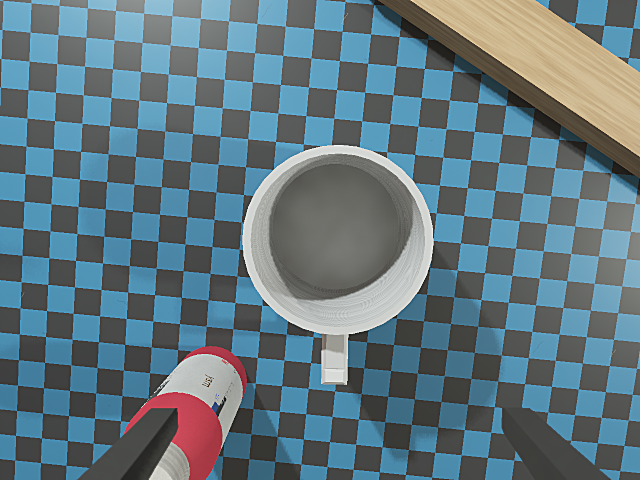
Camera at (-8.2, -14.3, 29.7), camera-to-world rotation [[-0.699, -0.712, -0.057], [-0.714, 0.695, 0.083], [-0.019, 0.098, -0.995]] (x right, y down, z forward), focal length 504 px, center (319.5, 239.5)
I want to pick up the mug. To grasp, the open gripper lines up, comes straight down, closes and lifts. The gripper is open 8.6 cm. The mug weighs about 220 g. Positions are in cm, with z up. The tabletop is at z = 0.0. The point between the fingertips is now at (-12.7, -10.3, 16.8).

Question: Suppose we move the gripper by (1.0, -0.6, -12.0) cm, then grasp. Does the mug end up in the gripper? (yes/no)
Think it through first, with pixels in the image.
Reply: Open fingertips: (242, 289) and (415, 288)
Their height above the table: 4.9 cm
Way in: clear.
The fingers overlap it by 3.7 cm from their tips.
Width at the pads: 5.3 cm
Once gripped, the pads press on it head-on.
Weight: about 220 g
Center of mass: (335, 243), 2.2 cm horizontally from the middle of where it's gripped
The pads can hold that.
Answer: yes
